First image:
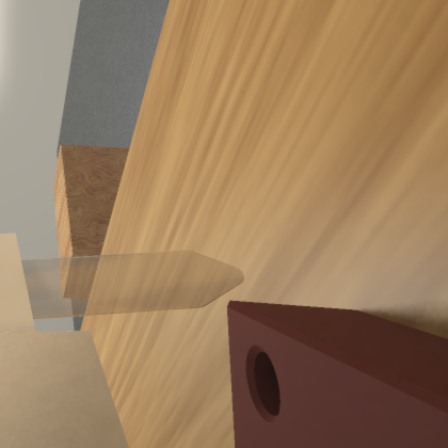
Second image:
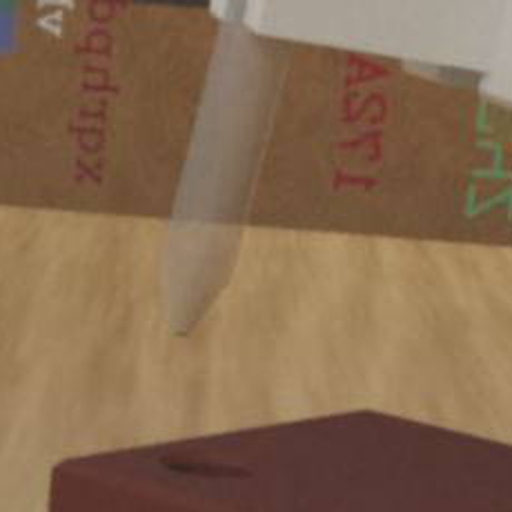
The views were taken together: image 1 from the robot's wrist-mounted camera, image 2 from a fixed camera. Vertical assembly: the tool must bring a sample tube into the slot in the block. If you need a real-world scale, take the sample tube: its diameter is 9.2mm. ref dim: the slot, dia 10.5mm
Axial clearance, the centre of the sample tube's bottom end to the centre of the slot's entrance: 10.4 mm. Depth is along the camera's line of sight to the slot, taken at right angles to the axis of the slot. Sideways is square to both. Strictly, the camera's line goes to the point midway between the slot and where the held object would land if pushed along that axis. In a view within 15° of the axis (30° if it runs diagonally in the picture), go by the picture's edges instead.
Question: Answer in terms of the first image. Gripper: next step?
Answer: Swing the sample tube's rear end 7° toward the top of the picture and 5° further from the camera, pivoting on its tip. Shift the sample tube 17.2 mm toward the bottom of the picture and 20.7 mm further from the camera. Then guide it straight in.
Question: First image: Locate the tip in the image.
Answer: [240, 275]
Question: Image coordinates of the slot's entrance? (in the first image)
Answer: [262, 382]
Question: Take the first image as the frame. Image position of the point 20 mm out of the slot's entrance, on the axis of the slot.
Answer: [155, 373]
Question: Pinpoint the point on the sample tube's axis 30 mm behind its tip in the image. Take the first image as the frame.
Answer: [68, 286]
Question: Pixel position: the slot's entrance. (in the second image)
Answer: [211, 464]
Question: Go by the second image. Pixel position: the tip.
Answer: [179, 334]
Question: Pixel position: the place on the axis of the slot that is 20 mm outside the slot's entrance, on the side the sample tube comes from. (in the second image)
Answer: [227, 296]
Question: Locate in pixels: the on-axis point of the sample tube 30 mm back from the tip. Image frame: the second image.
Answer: [239, 99]
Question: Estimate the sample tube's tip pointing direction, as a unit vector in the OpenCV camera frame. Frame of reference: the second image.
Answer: [-0.22, 0.93, 0.31]
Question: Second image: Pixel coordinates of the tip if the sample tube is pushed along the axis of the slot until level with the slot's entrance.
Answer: [171, 414]
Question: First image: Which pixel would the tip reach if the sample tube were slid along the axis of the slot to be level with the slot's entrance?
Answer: [303, 280]
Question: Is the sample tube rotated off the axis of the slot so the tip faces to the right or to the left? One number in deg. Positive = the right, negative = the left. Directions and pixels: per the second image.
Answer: -9
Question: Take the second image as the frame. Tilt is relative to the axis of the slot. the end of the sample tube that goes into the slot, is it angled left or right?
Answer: left
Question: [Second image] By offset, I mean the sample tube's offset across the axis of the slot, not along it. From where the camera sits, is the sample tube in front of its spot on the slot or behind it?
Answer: behind
